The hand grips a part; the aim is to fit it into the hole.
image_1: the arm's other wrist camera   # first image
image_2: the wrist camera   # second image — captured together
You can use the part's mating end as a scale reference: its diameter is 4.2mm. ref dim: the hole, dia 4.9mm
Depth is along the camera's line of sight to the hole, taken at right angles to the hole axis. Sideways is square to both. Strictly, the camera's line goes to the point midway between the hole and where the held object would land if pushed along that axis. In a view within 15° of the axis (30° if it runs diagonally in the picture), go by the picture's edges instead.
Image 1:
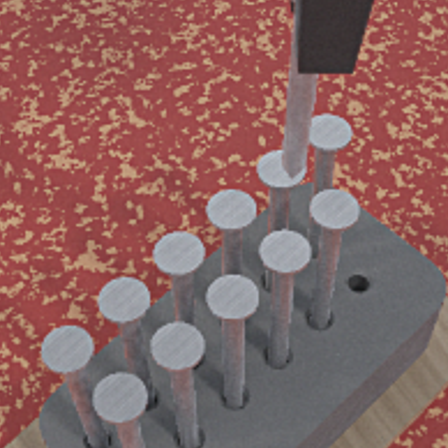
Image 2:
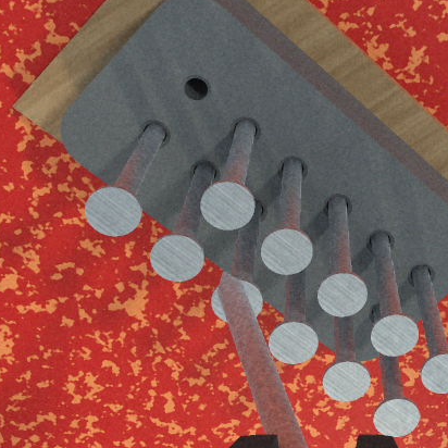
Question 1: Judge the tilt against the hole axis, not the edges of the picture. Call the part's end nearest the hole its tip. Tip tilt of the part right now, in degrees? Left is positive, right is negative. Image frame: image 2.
+13.7°

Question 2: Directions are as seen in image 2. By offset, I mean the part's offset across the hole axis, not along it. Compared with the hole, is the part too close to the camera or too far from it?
Too far

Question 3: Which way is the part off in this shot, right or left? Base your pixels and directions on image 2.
It's off to the right.

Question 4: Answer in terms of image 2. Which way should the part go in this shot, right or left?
It should go left.

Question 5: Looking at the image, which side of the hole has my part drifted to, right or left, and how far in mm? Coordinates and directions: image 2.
Right, 15.0 mm
